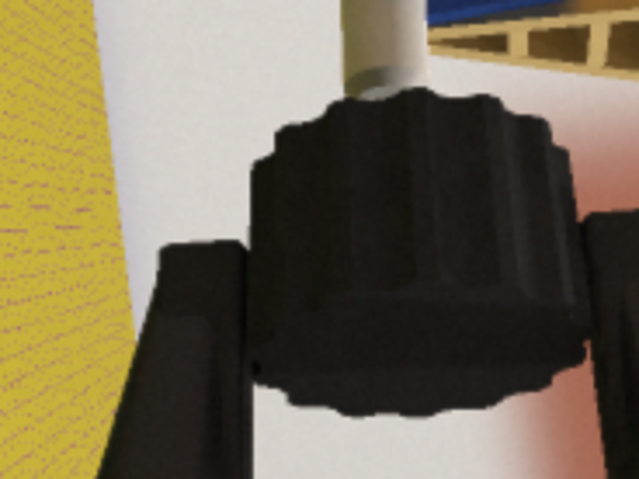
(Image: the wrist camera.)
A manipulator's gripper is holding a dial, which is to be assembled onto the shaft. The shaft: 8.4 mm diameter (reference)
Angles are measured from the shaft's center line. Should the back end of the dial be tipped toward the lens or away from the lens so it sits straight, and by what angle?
Away from the lens, 4°
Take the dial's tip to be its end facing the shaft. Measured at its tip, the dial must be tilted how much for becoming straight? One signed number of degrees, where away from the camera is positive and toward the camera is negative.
-4°
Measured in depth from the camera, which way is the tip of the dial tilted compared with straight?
Away from the camera
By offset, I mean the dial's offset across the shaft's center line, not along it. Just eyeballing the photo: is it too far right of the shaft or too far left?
It's too far right.
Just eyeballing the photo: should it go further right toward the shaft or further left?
It should go further left.
